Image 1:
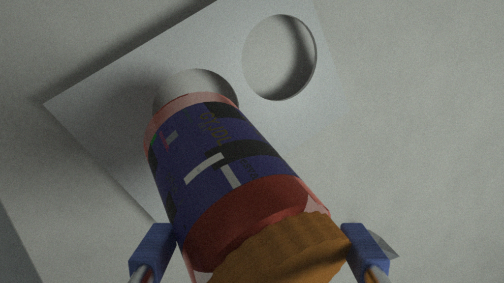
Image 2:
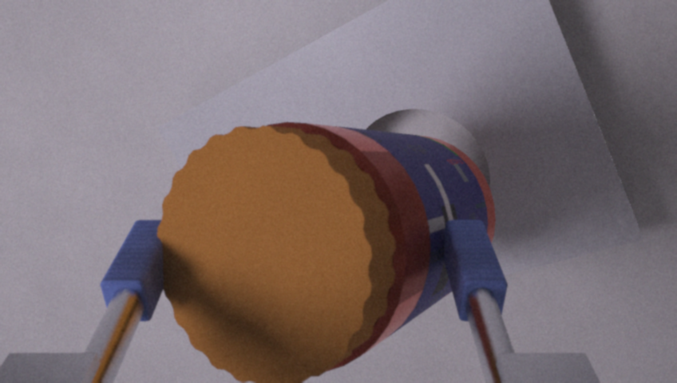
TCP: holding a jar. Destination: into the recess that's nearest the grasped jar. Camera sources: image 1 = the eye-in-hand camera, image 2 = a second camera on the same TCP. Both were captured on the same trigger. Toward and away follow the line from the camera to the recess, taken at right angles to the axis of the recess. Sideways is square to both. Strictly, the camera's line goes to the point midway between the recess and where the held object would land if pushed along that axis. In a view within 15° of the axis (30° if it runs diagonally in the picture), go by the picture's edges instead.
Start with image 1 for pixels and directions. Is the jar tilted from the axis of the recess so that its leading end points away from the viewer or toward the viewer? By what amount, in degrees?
21° toward

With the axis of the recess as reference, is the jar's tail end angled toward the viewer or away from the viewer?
away

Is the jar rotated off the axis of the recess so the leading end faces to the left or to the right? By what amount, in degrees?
1° left

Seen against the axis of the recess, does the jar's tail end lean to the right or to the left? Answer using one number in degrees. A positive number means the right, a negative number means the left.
1

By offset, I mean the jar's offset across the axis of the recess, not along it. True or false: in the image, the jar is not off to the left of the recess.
False

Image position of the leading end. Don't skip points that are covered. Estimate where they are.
x=195, y=135

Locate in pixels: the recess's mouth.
x=198, y=113

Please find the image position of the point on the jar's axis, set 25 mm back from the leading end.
x=210, y=161

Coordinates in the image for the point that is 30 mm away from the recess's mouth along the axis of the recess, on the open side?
x=205, y=123

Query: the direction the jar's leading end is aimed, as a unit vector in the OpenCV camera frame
[-0.47, -0.59, 0.66]

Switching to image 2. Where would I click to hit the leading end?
x=415, y=215

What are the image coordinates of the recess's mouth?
x=416, y=178

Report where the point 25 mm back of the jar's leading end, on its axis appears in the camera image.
x=390, y=222

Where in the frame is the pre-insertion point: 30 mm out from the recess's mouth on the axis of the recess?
x=400, y=205

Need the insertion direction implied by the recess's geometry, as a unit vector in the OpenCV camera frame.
[0.34, -0.38, 0.86]

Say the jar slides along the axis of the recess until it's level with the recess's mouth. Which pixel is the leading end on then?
x=437, y=175

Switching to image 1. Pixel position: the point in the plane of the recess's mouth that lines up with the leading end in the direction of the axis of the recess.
x=186, y=117
